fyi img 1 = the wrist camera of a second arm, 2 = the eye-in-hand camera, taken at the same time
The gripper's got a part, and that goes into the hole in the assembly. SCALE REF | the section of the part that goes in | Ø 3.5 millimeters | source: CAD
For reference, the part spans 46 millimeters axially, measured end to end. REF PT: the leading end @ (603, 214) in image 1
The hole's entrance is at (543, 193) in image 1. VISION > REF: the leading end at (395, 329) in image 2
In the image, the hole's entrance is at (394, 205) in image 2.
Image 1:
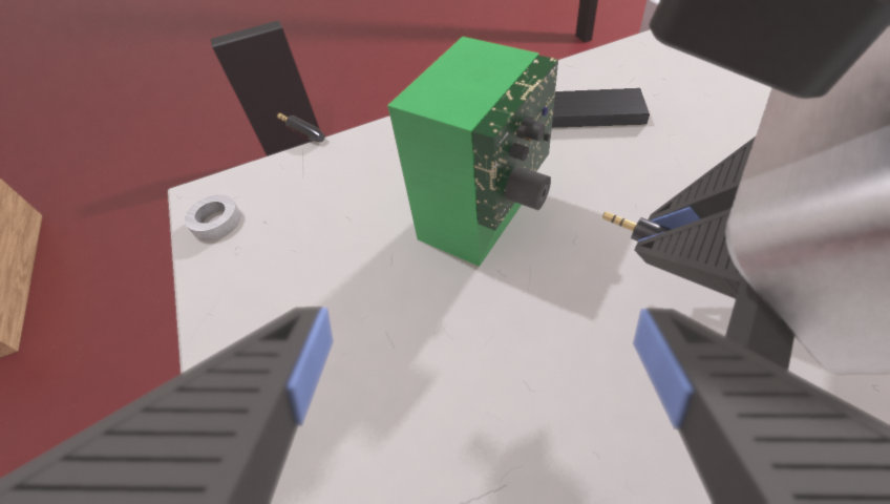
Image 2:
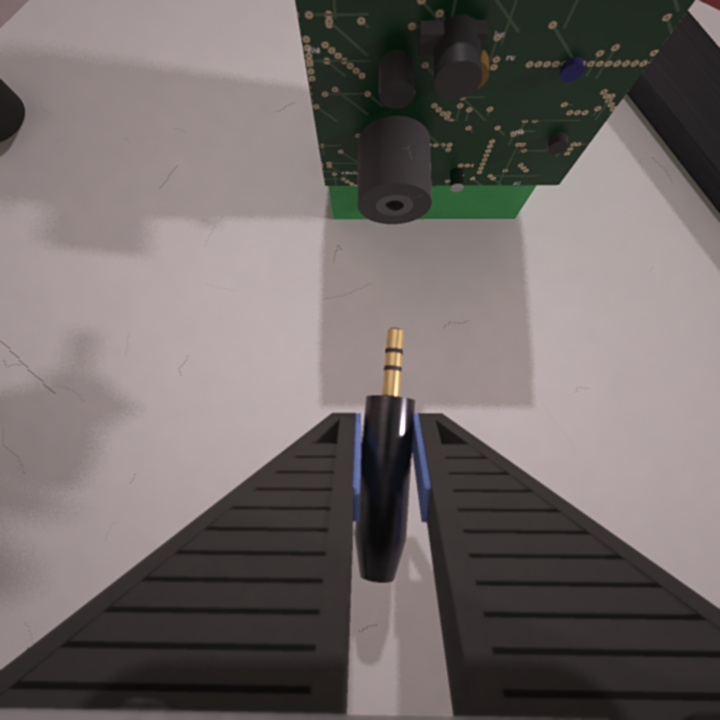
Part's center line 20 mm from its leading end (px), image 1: (650, 234)
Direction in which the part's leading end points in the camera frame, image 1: [-0.81, -0.42, 0.42]
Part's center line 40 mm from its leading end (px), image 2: (379, 540)
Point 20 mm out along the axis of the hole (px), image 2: (395, 295)
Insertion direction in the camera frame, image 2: [0.01, -0.98, 0.20]
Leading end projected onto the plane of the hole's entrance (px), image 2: (394, 207)
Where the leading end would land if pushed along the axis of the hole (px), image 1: (543, 194)

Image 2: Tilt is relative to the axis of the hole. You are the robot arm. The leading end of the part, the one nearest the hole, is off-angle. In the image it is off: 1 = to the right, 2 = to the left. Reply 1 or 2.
1

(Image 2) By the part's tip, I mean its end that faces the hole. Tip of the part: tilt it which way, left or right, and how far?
5° to the left

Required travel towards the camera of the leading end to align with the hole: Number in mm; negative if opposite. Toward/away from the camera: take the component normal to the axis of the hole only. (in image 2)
0.6
